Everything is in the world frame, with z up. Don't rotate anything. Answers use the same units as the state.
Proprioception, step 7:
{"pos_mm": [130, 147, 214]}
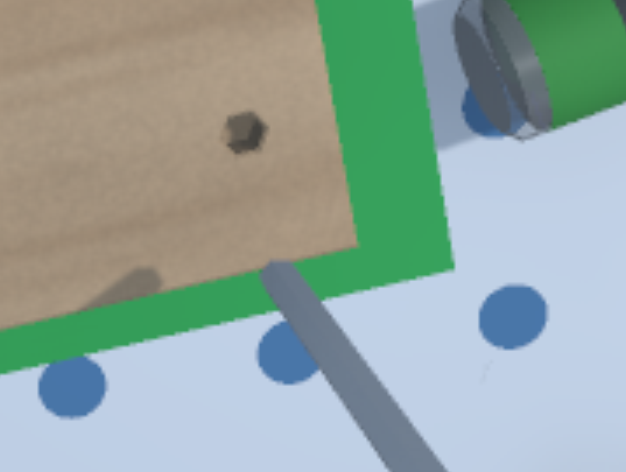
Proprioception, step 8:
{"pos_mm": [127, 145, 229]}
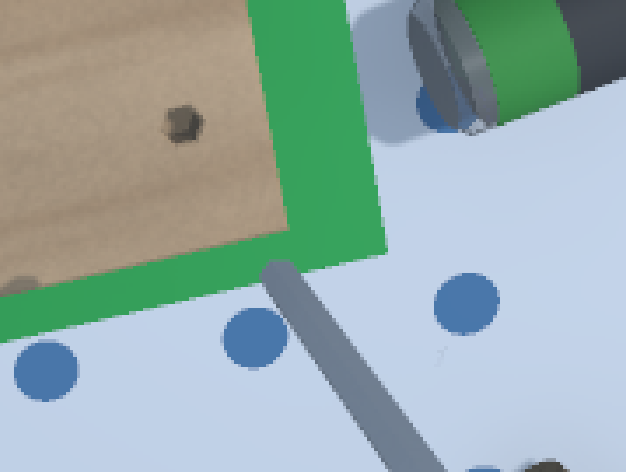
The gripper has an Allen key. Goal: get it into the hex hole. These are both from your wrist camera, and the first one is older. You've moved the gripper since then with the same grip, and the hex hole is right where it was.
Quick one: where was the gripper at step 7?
[130, 147, 214]
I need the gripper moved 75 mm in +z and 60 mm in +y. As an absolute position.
[127, 205, 304]
